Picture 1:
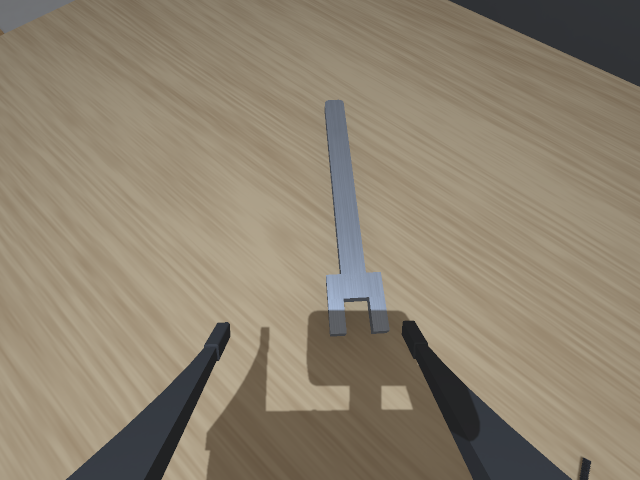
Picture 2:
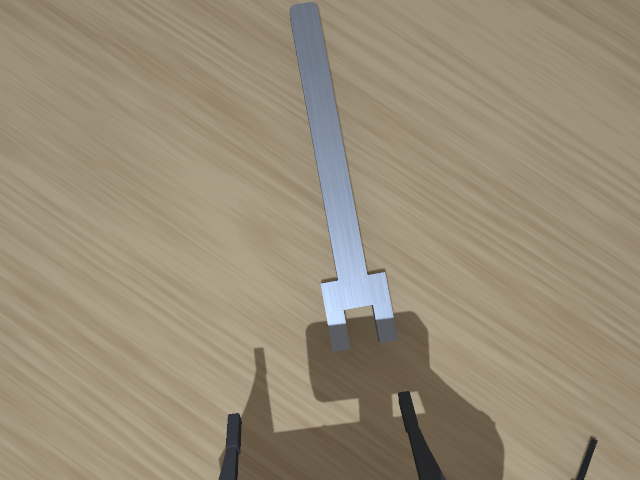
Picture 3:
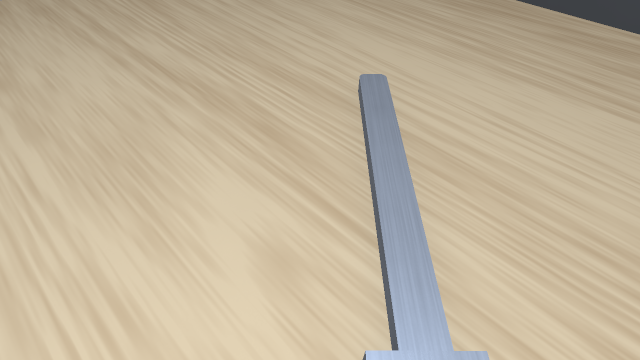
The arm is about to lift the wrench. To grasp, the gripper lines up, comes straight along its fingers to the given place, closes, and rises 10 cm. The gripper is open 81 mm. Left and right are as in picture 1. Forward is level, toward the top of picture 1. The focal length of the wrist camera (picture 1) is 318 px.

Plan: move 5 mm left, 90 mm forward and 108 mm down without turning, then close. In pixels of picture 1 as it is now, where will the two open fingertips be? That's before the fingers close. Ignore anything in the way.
(266, 248) and (356, 247)

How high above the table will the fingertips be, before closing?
5 mm

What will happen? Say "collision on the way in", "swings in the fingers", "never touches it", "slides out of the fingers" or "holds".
collision on the way in
